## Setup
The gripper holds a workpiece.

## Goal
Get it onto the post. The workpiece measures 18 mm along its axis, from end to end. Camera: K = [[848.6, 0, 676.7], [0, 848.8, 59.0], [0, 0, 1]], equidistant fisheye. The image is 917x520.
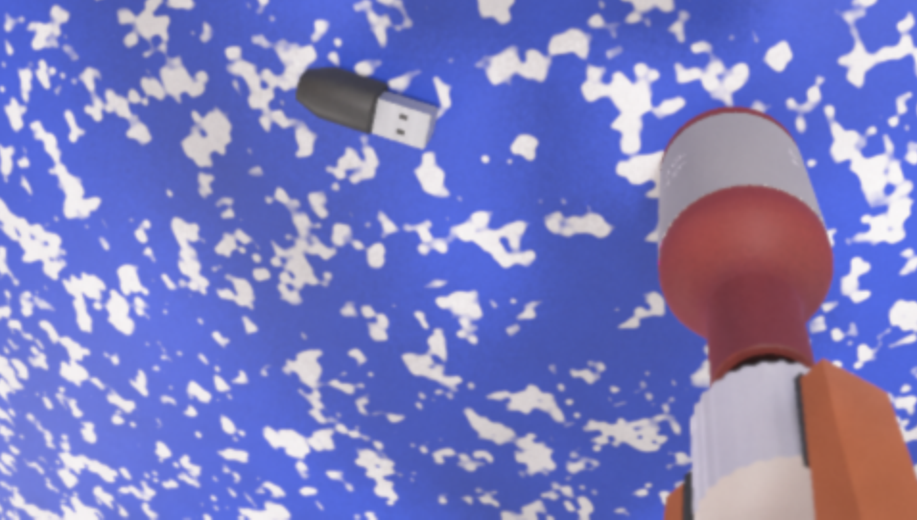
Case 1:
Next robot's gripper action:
It's lined up and straight, so slide it straight on.
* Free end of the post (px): [765, 387]
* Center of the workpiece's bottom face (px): [769, 422]
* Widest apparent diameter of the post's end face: 109 px
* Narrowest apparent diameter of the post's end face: 80 px
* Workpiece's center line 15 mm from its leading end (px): [781, 501]
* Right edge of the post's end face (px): [818, 378]
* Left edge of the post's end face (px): [710, 396]
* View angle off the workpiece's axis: 43 degrees
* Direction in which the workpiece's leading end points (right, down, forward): [-0.01, -0.31, 0.95]
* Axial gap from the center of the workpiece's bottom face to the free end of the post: 0.0072 m
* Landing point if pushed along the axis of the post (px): [764, 389]
